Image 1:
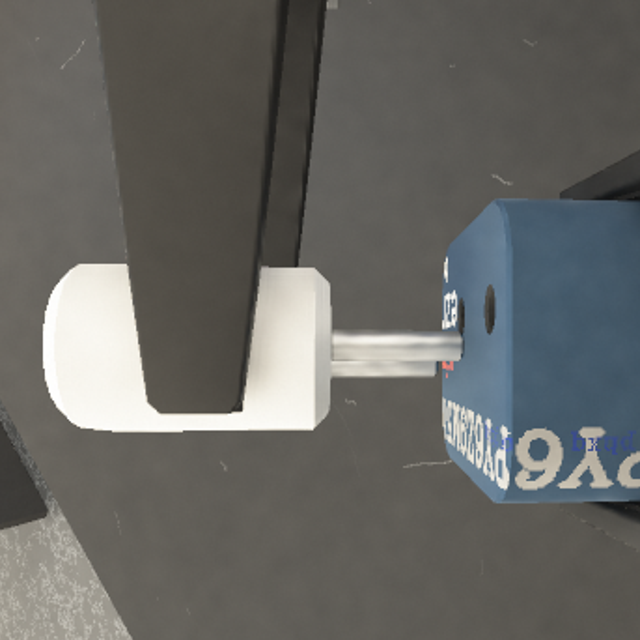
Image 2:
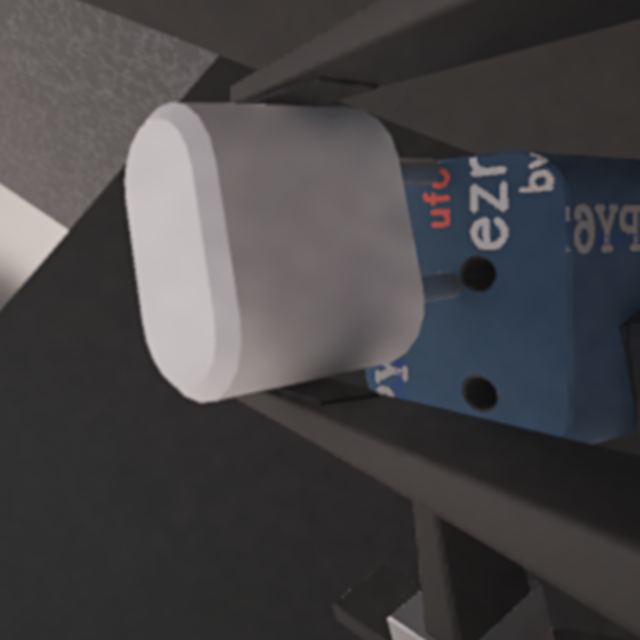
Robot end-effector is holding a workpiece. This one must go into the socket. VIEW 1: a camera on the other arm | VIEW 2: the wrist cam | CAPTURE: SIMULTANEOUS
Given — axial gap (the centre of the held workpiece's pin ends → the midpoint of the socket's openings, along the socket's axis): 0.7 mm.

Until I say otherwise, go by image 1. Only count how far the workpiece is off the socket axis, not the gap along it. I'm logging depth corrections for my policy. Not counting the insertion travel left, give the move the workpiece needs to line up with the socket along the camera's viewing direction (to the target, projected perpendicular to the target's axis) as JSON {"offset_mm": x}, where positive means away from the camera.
{"offset_mm": -16.9}
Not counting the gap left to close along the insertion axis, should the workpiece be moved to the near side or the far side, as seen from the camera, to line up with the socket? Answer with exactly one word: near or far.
near
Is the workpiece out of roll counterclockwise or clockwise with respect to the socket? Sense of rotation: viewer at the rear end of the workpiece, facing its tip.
Counterclockwise
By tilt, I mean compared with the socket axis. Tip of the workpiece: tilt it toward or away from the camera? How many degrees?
Toward, 3°
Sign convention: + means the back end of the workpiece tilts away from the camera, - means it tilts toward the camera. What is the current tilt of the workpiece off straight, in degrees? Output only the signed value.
-3
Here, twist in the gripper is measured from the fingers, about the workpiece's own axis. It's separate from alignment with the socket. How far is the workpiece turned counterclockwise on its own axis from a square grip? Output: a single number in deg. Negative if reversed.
9
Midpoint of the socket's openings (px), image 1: (473, 314)
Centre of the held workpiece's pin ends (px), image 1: (448, 355)
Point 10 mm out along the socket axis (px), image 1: (397, 313)
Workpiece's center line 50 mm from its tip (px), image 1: (113, 355)
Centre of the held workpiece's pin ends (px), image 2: (441, 227)
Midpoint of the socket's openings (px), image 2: (478, 333)
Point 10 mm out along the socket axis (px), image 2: (435, 339)
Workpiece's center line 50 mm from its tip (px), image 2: (185, 250)
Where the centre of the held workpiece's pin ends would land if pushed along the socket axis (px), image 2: (444, 227)
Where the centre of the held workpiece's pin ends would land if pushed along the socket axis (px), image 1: (452, 355)
